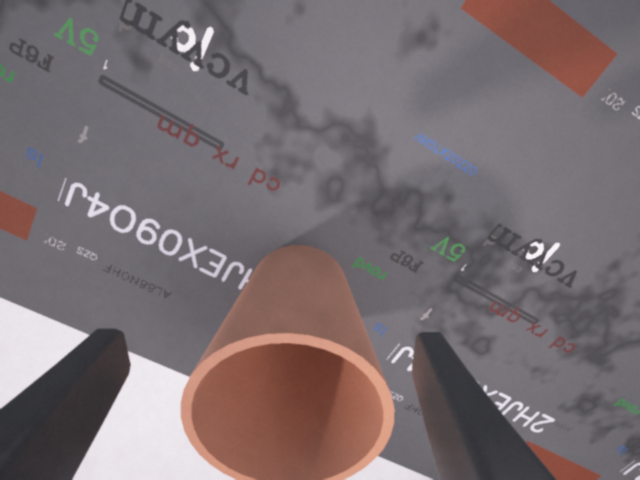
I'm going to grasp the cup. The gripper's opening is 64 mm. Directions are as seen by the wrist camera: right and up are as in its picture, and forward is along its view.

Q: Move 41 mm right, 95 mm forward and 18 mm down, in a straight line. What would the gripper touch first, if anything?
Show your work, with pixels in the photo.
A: Path of the gripper's tip: [271, 350] to [386, 332]
Height above the table: 107 mm to 28 mm
After 33 mm, a finger hits the cup at [211, 355].
Answer: The cup

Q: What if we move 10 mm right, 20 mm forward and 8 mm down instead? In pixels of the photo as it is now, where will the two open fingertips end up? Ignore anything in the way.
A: [198, 357] and [432, 359]

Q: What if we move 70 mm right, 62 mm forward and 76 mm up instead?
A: [392, 103] and [560, 106]

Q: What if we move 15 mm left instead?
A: [58, 349] and [344, 352]

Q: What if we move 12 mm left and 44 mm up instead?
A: [73, 153] and [359, 157]
